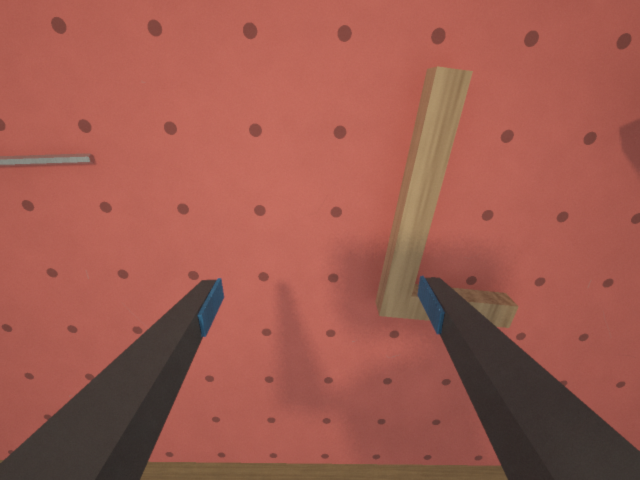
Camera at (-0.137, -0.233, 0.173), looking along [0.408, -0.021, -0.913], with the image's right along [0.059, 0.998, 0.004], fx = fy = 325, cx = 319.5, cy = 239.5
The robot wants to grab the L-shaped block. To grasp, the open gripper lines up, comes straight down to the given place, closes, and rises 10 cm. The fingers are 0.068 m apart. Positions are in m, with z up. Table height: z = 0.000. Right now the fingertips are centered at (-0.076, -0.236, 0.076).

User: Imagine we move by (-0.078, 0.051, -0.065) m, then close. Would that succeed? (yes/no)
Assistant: no

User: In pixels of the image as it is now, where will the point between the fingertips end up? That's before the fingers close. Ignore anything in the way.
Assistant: (427, 45)
